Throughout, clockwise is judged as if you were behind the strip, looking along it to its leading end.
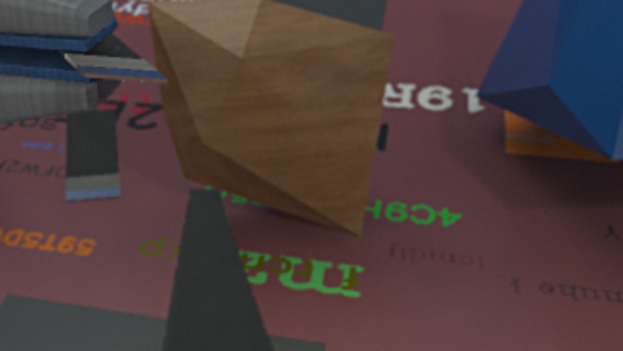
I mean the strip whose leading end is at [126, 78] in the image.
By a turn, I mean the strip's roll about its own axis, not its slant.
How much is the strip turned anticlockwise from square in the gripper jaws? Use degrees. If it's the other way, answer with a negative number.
19
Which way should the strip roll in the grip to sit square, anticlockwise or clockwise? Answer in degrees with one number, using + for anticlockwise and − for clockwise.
-19
